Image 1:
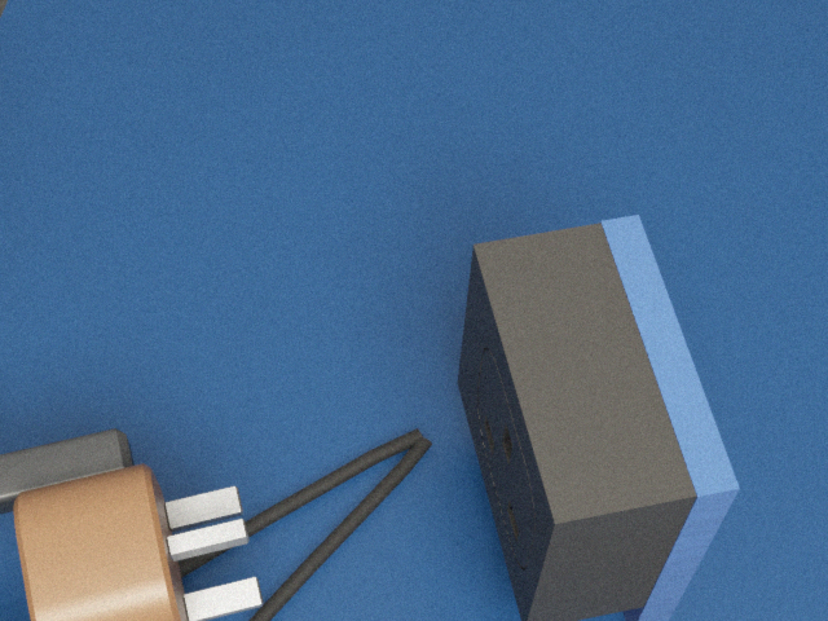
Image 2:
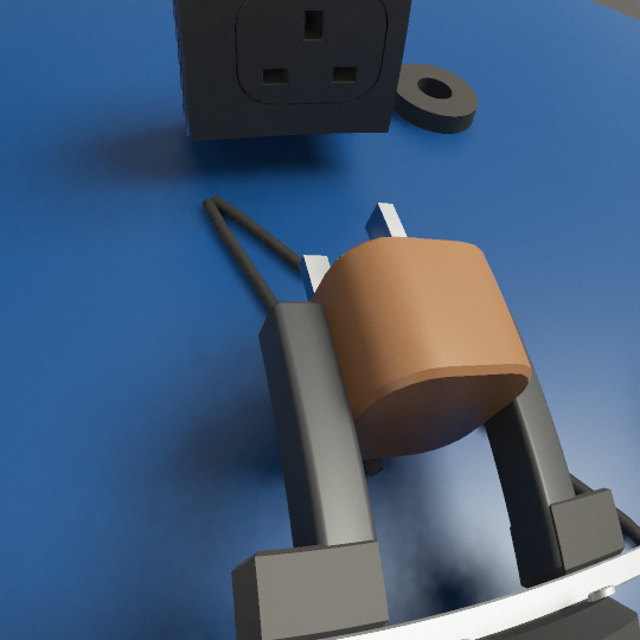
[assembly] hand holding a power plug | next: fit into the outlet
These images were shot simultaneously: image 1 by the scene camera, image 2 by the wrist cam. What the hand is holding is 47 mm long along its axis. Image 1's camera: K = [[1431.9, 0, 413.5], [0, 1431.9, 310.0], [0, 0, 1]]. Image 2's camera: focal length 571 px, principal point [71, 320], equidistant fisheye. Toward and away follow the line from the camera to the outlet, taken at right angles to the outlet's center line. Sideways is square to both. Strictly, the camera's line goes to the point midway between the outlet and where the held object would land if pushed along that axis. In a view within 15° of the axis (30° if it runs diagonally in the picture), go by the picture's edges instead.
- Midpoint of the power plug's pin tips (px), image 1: [248, 537]
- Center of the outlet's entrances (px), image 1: [504, 458]
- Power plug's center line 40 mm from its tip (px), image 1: [72, 580]
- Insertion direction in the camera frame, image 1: [0.98, -0.17, 0.14]
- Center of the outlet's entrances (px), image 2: [312, 48]
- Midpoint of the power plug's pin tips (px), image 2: [365, 235]
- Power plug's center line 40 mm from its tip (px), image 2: [416, 389]
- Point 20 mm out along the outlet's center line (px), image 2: [332, 85]
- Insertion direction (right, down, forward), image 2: [0.05, -0.83, 0.55]
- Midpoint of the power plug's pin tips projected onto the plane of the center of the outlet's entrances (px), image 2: [309, 93]
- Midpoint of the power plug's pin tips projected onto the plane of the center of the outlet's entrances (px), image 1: [498, 489]

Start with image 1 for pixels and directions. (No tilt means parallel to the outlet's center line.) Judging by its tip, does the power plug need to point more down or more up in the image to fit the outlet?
down

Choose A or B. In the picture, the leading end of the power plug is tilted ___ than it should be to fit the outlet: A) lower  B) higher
B

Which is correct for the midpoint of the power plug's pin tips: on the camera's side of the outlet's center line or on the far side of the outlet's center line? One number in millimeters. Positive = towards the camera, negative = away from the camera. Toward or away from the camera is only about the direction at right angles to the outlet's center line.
-15

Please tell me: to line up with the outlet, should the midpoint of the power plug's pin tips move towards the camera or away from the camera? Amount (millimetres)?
Towards, 15 mm

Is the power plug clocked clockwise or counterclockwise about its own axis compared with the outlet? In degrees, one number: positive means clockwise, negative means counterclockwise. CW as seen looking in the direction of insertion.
11

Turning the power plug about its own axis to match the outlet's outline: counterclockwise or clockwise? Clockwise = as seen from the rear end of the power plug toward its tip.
Counterclockwise

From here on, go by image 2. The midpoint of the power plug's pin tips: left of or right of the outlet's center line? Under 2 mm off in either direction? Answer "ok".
Left

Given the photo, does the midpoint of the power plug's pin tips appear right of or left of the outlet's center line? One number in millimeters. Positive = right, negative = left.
-7

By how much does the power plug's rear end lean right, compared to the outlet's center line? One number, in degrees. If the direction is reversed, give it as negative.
2

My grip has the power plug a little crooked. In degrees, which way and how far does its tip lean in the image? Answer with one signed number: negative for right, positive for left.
2°
